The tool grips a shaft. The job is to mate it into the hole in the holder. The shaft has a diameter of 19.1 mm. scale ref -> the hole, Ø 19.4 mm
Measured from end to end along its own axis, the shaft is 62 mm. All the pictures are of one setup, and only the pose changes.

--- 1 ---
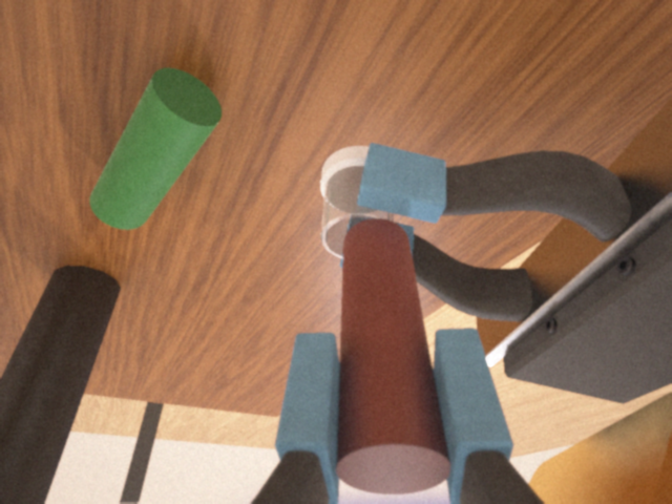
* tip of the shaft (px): [375, 245]
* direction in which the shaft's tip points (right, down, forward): [0.03, -0.62, 0.79]
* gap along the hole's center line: 2.4 mm

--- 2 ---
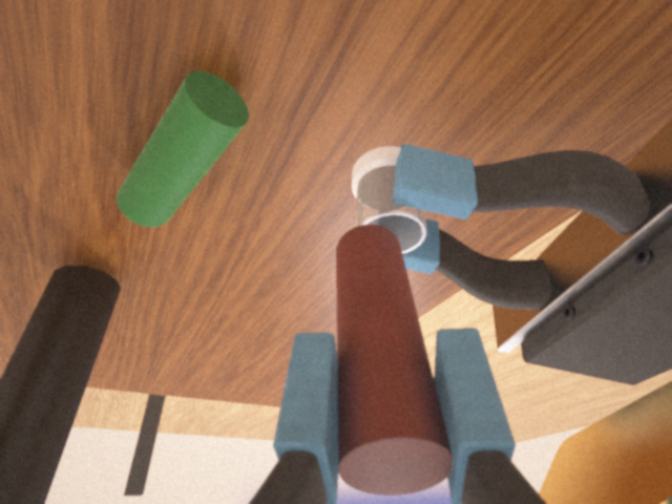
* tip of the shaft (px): [368, 251]
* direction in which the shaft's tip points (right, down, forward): [-0.02, -0.58, 0.82]
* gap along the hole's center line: 9.1 mm

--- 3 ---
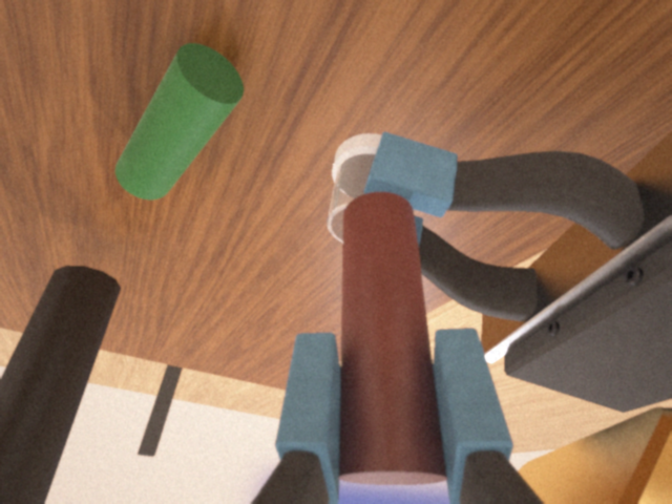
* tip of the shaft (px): [378, 216]
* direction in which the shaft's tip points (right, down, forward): [0.02, -0.80, 0.59]
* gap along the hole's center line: 3.6 mm

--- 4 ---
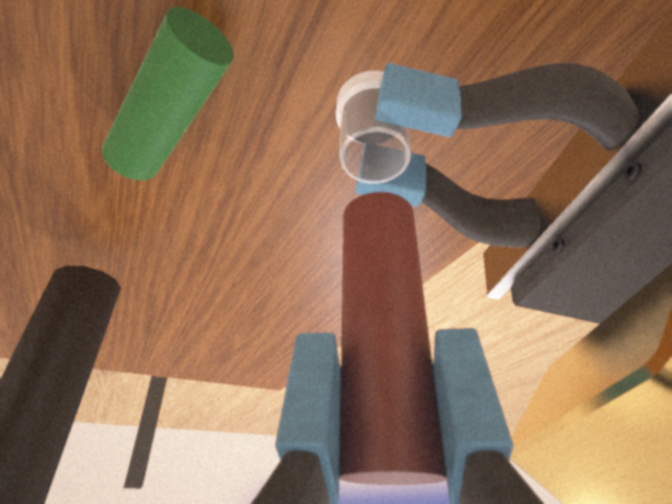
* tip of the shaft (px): [378, 216]
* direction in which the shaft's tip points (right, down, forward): [0.02, -0.80, 0.59]
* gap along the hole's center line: 23.8 mm
